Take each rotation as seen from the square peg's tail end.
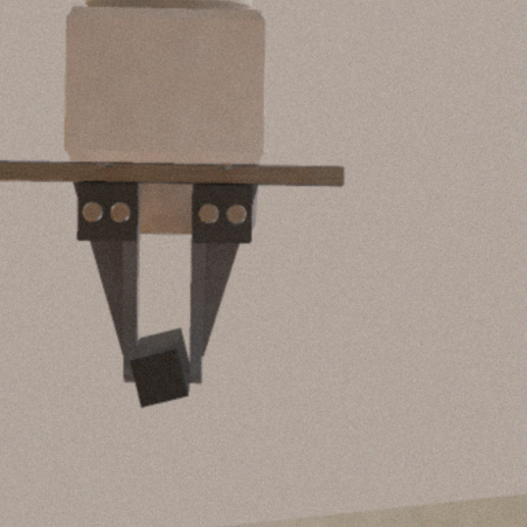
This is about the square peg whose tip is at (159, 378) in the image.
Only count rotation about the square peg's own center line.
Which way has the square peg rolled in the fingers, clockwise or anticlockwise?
clockwise
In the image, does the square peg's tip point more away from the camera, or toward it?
toward
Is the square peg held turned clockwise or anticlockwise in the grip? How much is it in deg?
clockwise, 14°
